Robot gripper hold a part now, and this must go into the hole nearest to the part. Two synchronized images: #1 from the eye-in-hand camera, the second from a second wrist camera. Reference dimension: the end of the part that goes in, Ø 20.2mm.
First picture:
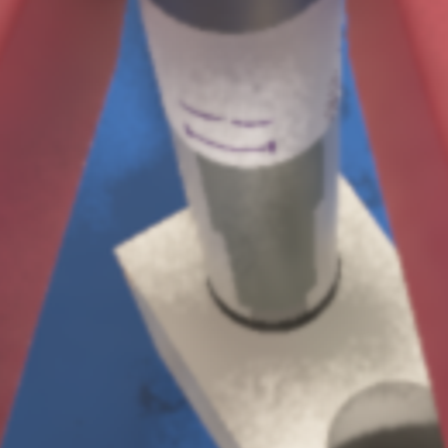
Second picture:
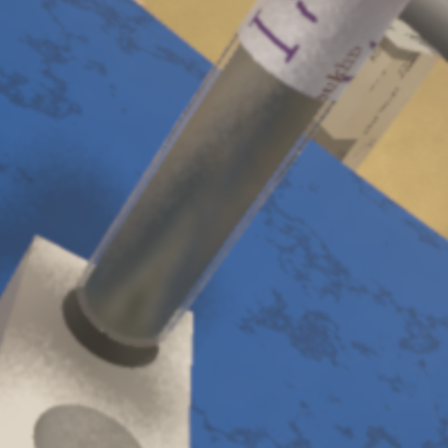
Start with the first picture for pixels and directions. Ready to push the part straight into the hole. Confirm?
Yes. It's lined up and straight, so slide it straight in.
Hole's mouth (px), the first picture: [273, 268]
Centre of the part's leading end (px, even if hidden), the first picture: [272, 260]
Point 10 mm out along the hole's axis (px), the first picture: [270, 247]
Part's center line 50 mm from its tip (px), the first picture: [255, 124]
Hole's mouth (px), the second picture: [111, 325]
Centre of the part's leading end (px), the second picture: [121, 310]
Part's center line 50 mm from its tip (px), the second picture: [254, 113]
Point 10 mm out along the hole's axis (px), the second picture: [134, 292]
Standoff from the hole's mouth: 5 mm
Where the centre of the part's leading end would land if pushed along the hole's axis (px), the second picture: [110, 326]
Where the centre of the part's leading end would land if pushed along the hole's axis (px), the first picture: [273, 270]

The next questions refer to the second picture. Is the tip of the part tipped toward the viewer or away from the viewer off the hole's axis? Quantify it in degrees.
0°
